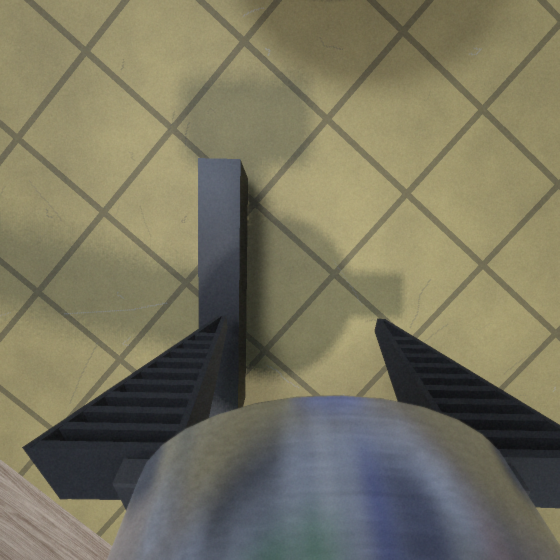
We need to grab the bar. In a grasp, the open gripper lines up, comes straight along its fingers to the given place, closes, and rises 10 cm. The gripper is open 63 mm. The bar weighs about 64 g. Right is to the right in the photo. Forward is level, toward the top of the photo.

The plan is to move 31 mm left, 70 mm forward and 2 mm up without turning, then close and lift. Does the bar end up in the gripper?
No

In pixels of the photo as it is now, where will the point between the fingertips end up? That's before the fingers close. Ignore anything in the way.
(224, 149)

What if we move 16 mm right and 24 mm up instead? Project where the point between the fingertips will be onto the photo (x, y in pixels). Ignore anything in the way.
(353, 340)

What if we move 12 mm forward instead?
(301, 294)

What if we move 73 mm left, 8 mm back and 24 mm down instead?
(153, 327)

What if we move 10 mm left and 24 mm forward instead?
(276, 267)

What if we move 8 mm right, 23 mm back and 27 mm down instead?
(312, 353)

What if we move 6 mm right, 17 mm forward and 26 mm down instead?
(309, 279)
